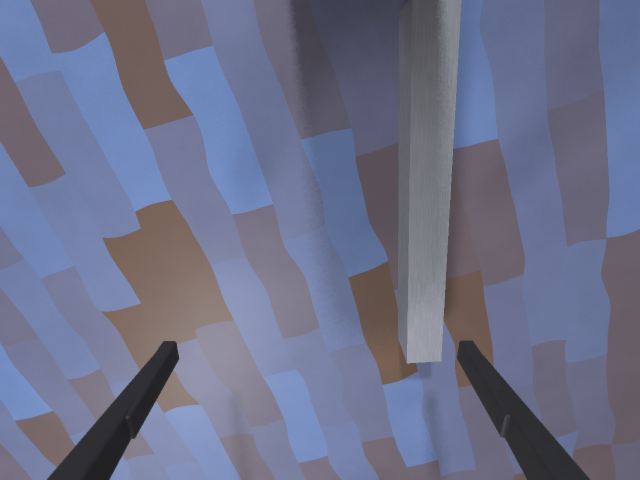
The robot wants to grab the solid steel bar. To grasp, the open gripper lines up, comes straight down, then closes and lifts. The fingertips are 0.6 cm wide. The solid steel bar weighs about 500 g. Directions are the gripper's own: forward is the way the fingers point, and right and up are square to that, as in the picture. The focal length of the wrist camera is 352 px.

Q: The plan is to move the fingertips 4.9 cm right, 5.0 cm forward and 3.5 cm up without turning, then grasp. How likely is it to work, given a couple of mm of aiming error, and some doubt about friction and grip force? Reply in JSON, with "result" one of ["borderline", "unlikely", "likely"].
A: {"result": "likely"}

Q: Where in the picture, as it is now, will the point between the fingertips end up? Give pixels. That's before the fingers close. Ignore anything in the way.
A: [419, 223]

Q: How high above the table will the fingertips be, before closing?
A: 0.8 cm

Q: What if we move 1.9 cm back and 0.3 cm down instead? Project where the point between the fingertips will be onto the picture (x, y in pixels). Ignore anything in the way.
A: [319, 393]

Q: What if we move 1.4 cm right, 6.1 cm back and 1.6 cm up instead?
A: [383, 474]

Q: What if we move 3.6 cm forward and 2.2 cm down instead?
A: [318, 340]

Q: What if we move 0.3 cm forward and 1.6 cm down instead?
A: [318, 377]
